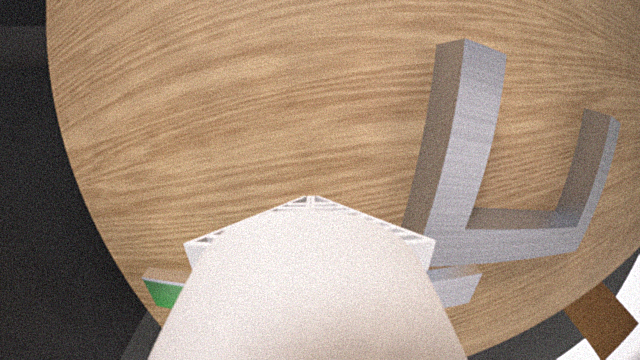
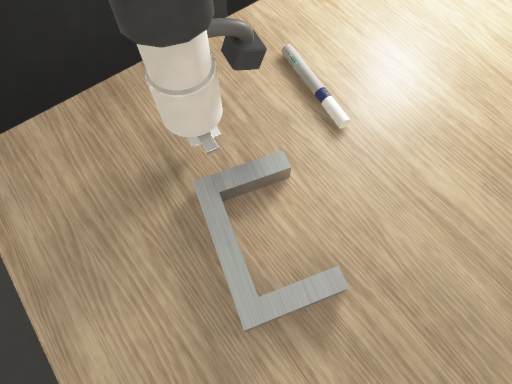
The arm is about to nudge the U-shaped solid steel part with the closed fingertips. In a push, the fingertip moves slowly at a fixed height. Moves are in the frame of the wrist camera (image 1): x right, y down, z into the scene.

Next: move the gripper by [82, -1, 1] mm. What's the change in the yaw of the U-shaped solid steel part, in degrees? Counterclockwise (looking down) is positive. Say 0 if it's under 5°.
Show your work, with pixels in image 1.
The push goes from [311, 208] to [468, 201].
In image 1, it goes mostly right.
The center of mass is at [531, 196].
The push's line passes through the center of mass.
Pushing right, through the center of mass, slides it with almost no turn.
Answer: 0
